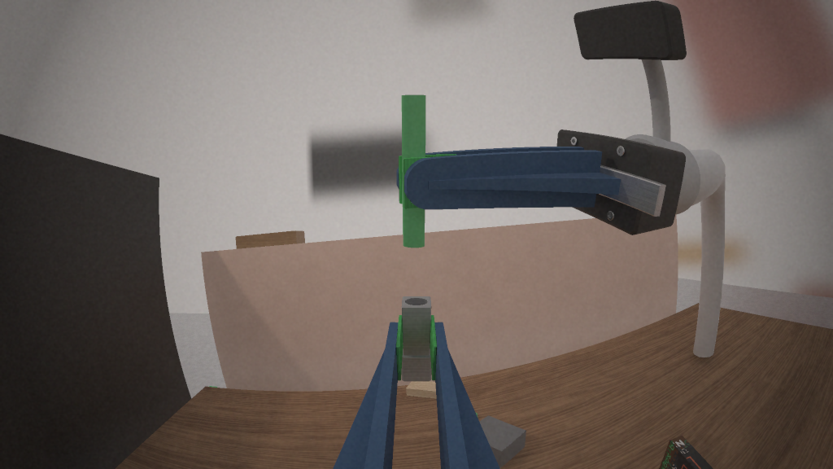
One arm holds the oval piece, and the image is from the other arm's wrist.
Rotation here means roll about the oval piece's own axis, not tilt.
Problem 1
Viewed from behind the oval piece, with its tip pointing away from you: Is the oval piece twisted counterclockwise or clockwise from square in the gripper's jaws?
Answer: clockwise
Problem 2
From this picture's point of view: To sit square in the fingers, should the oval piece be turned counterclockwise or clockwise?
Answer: counterclockwise
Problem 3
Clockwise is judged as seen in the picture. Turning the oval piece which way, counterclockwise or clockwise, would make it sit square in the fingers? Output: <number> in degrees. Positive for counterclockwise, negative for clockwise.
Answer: +21
